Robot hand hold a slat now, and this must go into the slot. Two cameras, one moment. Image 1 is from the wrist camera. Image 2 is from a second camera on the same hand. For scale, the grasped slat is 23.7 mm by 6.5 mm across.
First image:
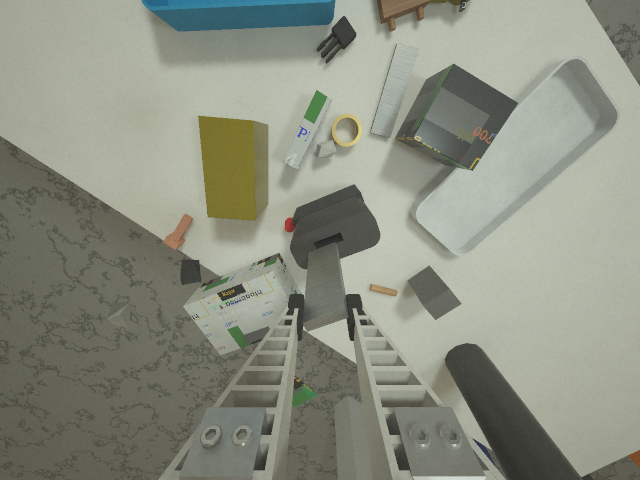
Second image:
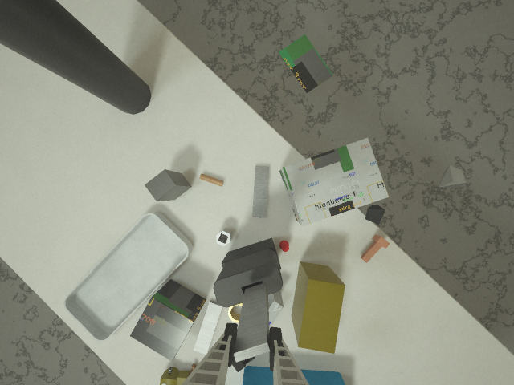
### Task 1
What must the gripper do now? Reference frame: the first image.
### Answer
Move the slat 4.7 mm right and 3.6 mm towards the camera. Then guide it straight in.

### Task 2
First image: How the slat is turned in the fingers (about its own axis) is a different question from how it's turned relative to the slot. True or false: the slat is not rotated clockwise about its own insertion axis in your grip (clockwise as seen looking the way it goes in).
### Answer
True

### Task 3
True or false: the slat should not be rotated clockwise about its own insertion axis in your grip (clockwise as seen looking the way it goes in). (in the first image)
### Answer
False
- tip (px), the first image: (323, 250)
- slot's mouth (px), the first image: (328, 241)
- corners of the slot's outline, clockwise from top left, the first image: (313, 242), (340, 232), (343, 240), (316, 250)
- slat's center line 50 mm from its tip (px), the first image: (324, 281)
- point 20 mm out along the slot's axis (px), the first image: (329, 251)
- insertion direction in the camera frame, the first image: [0.00, -0.37, 0.93]
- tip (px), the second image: (256, 288)
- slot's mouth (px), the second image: (252, 287)
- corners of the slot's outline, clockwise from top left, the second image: (241, 287), (262, 280), (264, 287), (243, 293)
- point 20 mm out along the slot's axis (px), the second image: (251, 296)
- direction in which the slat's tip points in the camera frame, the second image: [0.03, 0.00, 1.00]
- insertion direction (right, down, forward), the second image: [0.03, 0.00, 1.00]
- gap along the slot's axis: 9.9 mm
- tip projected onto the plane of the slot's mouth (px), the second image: (256, 284)
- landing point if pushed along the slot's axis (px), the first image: (323, 245)

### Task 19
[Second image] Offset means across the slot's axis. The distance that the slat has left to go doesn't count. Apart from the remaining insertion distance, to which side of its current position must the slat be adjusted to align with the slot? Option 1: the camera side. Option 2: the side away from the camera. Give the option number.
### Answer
2

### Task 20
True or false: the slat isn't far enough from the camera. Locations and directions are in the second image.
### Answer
True
